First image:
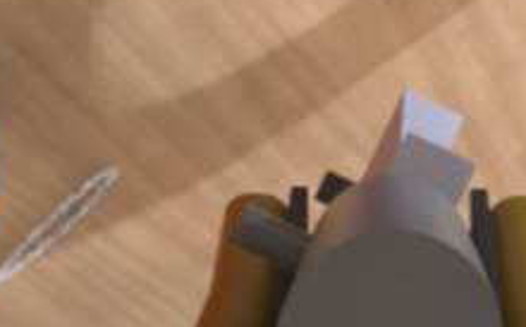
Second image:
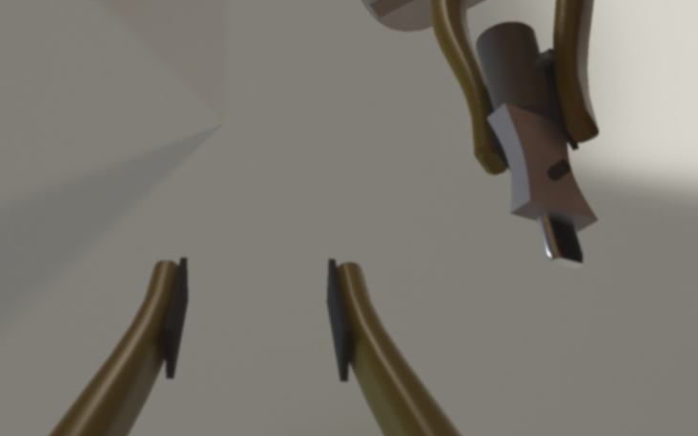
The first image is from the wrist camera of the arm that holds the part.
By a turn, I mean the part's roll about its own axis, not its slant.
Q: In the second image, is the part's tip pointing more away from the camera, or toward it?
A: toward

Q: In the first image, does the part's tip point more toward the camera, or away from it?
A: away

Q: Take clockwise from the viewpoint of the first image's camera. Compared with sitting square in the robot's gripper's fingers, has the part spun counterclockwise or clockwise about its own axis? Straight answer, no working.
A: clockwise
